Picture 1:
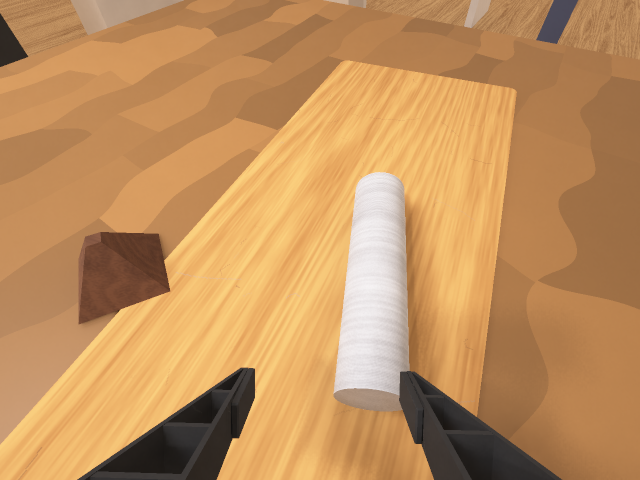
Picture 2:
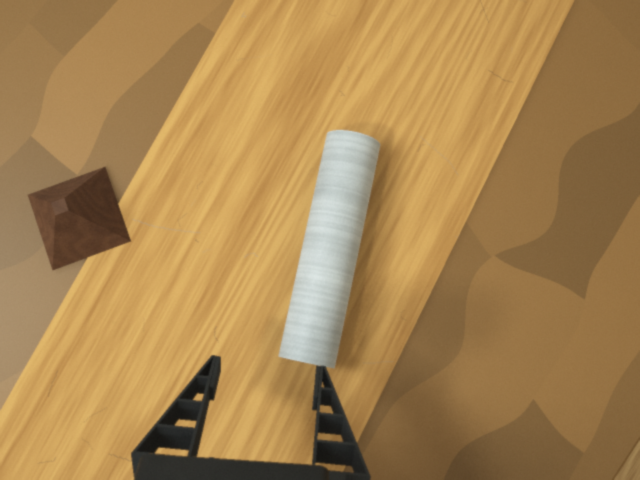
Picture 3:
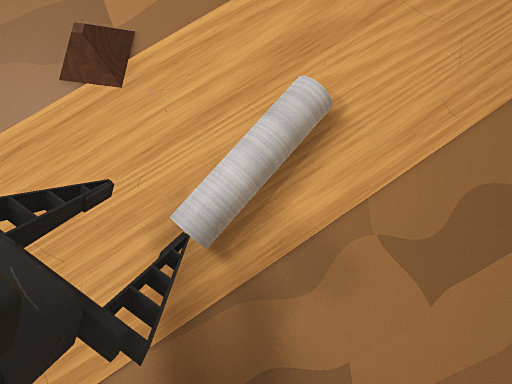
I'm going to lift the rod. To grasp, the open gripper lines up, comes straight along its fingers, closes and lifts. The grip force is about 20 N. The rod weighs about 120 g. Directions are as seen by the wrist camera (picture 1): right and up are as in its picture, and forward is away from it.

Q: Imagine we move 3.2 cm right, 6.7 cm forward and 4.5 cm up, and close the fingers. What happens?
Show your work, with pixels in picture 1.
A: Open fingertips: [335, 251] and [428, 252]
Their height above the table: 3.2 cm
Way in: clear.
The fingers overlap it by 0.9 cm from their tips.
They meet a corner or a slope.
That's too steep for friction to hold.
Answer: It slips out of the fingers as they lift.

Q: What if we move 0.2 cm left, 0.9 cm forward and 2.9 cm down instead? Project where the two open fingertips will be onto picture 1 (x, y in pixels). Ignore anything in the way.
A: [254, 446] and [388, 450]

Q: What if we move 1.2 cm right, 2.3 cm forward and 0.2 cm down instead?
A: [292, 363] and [414, 366]

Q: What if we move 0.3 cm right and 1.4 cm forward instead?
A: [269, 367] and [398, 370]
